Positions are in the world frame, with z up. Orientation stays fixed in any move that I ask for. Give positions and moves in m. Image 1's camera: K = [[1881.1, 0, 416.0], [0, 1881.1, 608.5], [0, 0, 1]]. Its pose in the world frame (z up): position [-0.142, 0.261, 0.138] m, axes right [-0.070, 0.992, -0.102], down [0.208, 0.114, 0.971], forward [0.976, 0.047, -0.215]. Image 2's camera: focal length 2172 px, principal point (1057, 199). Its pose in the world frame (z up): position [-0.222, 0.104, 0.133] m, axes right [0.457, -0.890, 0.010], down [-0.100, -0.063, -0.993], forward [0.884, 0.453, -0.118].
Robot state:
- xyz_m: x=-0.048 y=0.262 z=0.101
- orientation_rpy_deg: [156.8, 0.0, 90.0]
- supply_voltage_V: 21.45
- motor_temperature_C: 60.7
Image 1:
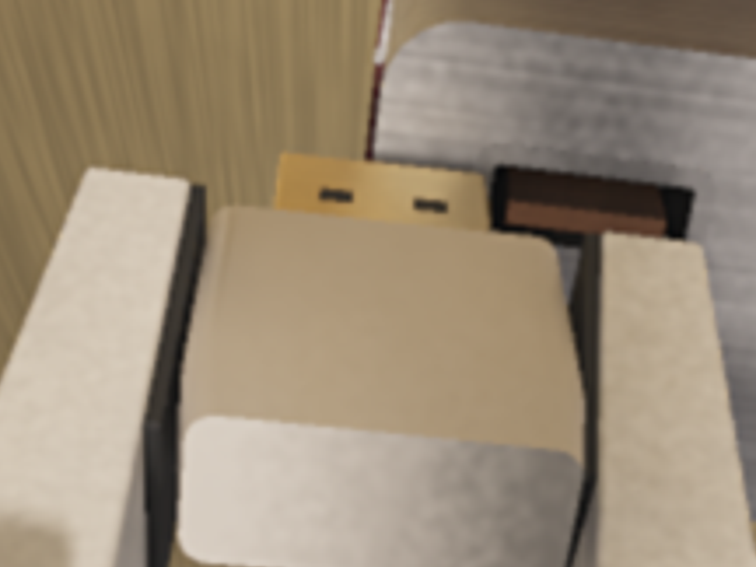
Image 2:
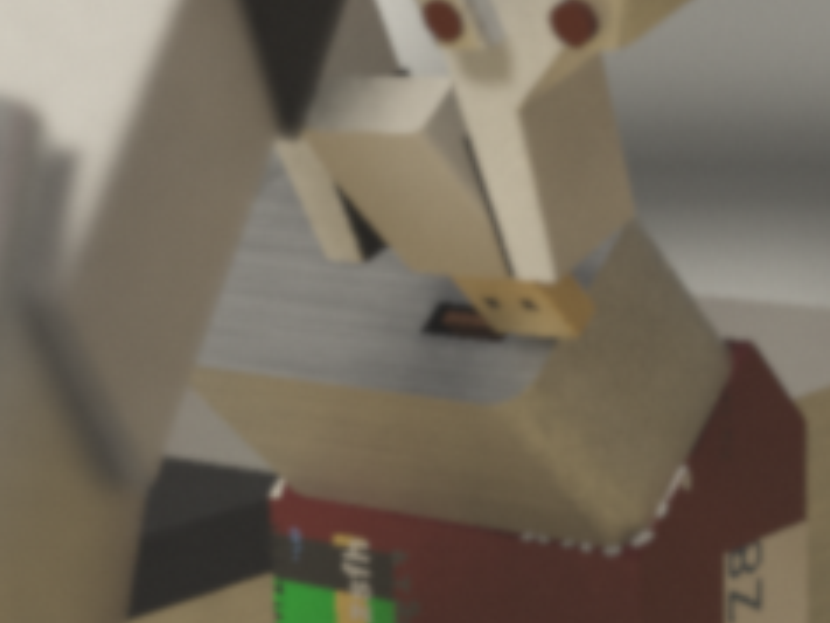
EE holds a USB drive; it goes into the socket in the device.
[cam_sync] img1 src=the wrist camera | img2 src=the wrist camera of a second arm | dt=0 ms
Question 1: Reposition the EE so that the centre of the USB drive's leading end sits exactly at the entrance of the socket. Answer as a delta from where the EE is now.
x=0.002 y=0.013 z=-0.002

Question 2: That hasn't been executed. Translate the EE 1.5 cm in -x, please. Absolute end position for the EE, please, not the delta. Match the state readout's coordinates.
x=-0.063 y=0.262 z=0.101
